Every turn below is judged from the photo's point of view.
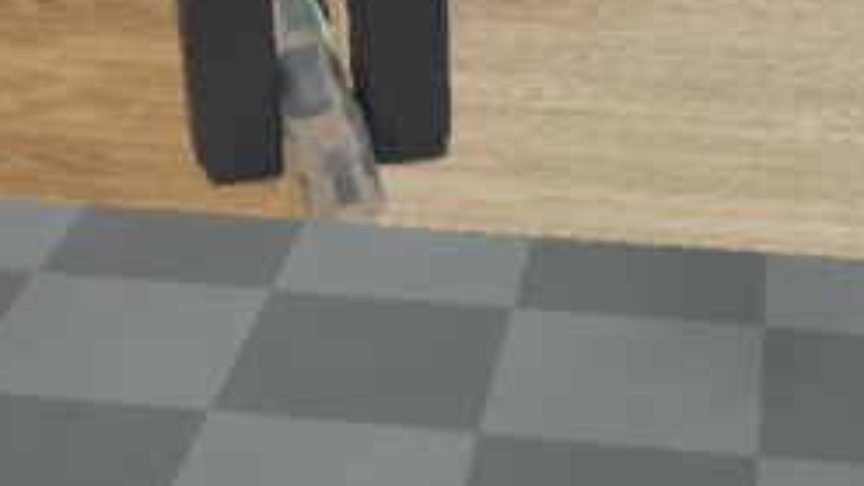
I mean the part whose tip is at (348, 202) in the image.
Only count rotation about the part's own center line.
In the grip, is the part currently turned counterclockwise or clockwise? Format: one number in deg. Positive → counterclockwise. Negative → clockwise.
10
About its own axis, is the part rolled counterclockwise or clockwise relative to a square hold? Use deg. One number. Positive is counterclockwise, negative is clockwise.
10
